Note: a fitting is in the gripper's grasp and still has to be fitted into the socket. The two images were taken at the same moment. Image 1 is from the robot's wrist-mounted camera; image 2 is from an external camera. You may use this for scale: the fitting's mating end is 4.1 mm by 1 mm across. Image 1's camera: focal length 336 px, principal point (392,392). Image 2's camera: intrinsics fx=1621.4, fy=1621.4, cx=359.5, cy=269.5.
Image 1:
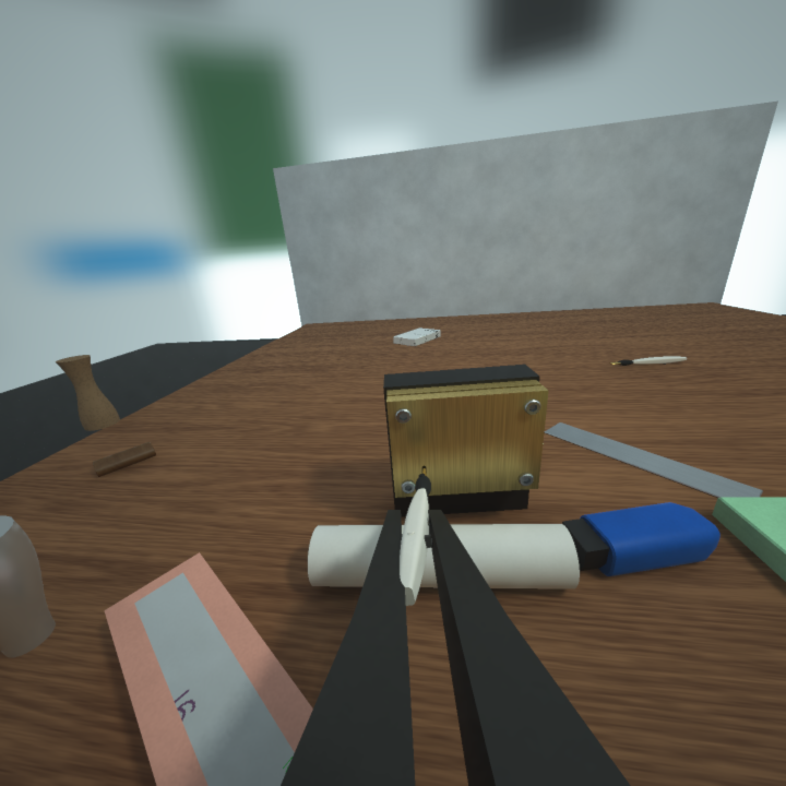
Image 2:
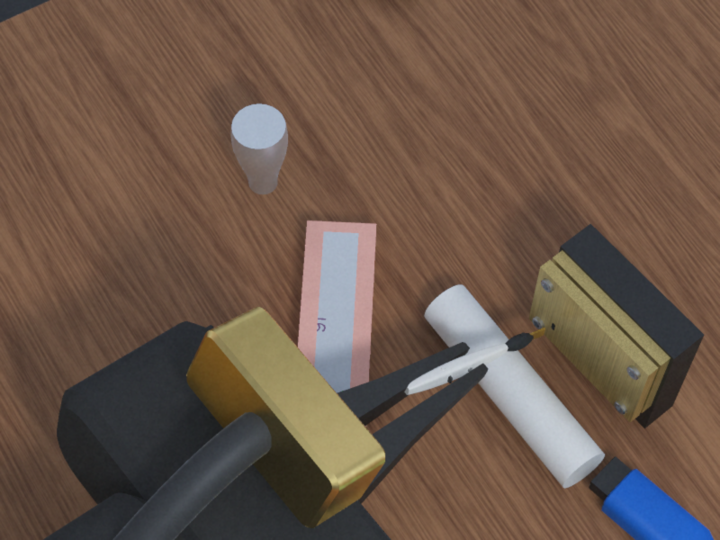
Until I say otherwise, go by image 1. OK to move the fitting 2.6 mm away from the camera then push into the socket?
No. Swing the fitting's back end 6° right and 18° away from the camera, pivoting on its tip. Twist it 10° clockwise, as seen from its back end. Then make that move, and push it straight in.
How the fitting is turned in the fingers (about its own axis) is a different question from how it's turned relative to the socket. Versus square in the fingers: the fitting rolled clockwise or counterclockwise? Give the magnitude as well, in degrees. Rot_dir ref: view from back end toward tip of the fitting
Can't tell exactly from this view: somewhere between 7° counterclockwise and 36° counterclockwise. A closer look or another angle would help.
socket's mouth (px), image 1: (424,471)
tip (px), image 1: (425,473)
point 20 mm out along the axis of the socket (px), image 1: (429,507)
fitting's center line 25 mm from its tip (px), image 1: (421,501)
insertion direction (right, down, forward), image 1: [0.00, -0.38, 0.93]
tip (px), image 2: (543,331)
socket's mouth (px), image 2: (553,326)
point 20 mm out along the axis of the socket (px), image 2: (513,356)
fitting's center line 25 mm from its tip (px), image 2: (492,353)
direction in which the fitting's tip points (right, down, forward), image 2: [0.81, -0.30, 0.51]
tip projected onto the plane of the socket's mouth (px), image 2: (554,323)
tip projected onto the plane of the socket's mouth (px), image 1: (424,465)
